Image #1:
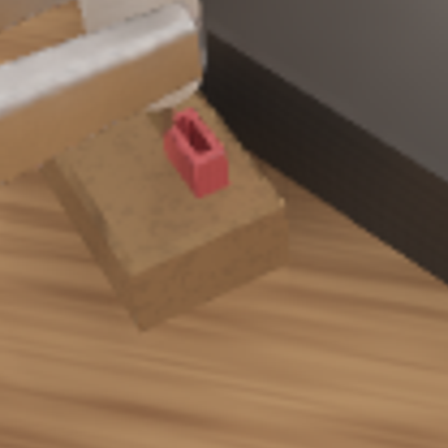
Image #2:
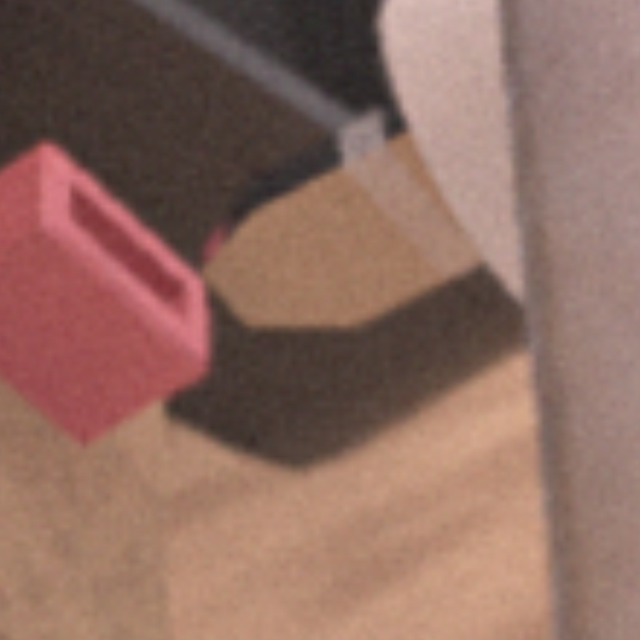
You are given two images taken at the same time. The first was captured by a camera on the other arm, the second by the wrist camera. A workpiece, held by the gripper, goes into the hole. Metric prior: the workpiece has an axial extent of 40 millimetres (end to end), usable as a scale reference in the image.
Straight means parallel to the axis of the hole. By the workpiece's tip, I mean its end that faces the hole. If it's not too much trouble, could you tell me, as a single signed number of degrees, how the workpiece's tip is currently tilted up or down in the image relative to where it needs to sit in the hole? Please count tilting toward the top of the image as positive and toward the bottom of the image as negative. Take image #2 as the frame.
+4°

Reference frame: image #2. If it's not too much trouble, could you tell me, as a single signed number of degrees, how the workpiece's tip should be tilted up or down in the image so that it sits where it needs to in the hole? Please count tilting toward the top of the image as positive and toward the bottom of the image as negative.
-4°

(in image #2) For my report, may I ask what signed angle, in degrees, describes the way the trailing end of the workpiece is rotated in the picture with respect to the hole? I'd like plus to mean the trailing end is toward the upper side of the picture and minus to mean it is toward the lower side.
-4°

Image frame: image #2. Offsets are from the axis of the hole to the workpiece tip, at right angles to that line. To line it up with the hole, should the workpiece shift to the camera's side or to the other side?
the other side

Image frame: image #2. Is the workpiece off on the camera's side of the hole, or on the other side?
the camera's side

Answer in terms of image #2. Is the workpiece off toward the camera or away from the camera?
toward the camera

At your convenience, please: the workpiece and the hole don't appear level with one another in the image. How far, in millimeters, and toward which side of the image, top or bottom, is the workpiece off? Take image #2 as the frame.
Toward the bottom, 3.7 mm

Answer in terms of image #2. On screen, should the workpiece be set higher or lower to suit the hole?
higher
